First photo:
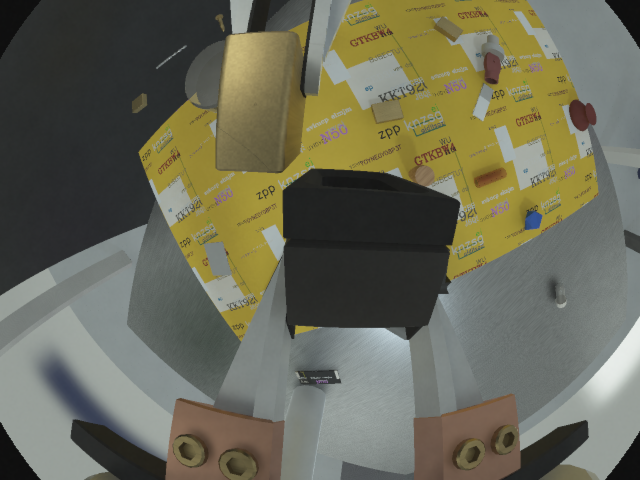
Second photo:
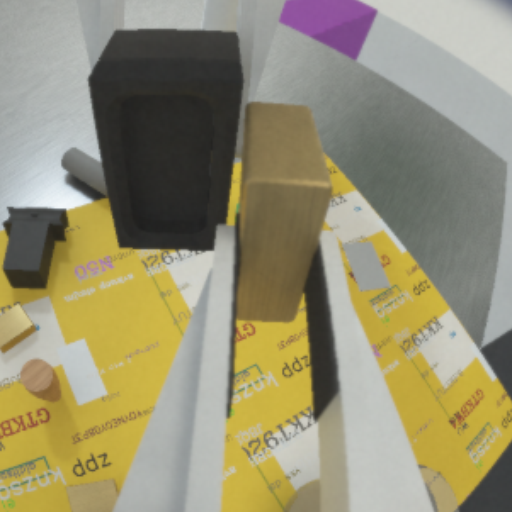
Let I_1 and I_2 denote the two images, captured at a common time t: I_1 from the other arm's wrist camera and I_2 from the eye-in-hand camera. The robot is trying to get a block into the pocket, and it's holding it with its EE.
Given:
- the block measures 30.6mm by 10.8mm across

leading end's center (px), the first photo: [268, 159]
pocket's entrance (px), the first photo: [358, 176]
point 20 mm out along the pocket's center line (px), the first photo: [362, 89]
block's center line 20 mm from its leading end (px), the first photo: [277, 64]
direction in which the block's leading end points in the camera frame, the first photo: [-0.11, 0.89, 0.44]
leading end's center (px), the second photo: [270, 177]
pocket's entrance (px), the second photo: [167, 181]
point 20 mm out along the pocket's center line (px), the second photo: [158, 266]
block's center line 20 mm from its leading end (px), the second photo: [275, 261]
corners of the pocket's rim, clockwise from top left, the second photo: [114, 100], [216, 102], [206, 241], [133, 239]
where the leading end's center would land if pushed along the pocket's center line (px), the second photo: [268, 165]
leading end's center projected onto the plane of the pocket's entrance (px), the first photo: [268, 175]
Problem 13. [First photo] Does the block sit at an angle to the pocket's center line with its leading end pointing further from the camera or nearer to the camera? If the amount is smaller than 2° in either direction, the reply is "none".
further
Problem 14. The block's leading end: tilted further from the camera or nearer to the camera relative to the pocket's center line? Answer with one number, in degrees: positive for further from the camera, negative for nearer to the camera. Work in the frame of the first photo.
5
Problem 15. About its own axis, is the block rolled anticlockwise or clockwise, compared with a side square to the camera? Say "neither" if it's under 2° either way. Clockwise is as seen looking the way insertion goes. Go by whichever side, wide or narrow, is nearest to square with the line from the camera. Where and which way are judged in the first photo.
clockwise
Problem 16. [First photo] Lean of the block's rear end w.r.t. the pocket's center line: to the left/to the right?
right
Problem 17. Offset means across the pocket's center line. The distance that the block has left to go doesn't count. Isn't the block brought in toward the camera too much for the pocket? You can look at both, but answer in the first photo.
Yes
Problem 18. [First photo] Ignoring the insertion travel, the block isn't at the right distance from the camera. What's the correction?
Move it farther from the camera.
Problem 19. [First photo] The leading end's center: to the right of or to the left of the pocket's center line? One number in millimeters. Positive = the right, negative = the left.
-19.3
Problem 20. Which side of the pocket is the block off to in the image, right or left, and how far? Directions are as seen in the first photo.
Left, 19.3 mm
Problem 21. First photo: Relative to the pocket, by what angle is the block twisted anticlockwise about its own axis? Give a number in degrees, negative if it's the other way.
3
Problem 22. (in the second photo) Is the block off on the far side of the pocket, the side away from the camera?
No
